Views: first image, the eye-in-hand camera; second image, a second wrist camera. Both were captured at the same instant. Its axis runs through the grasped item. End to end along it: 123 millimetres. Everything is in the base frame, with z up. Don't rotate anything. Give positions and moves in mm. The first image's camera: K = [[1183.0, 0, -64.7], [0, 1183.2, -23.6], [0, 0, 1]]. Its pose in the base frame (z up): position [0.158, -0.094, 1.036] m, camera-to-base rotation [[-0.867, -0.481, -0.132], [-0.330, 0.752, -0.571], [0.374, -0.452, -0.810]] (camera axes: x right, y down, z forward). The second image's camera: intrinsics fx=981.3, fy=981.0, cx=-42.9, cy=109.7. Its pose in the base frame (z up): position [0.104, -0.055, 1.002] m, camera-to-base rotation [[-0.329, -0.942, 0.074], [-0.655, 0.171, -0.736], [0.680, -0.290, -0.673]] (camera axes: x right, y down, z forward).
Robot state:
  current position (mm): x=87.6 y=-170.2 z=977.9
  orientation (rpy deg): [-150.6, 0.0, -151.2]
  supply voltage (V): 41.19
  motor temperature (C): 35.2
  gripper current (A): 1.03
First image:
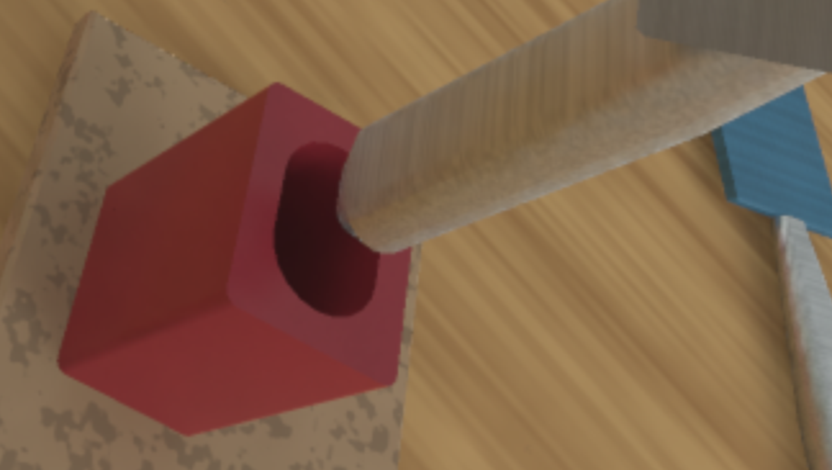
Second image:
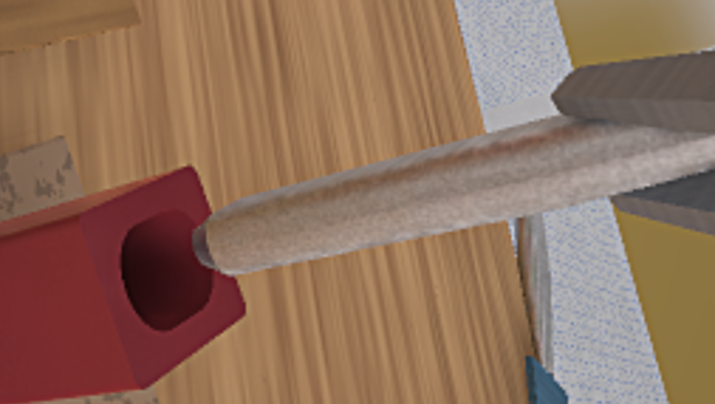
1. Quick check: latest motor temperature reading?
35.2 C
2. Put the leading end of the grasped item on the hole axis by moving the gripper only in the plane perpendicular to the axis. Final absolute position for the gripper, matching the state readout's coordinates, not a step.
x=85.5 y=-170.0 z=977.9
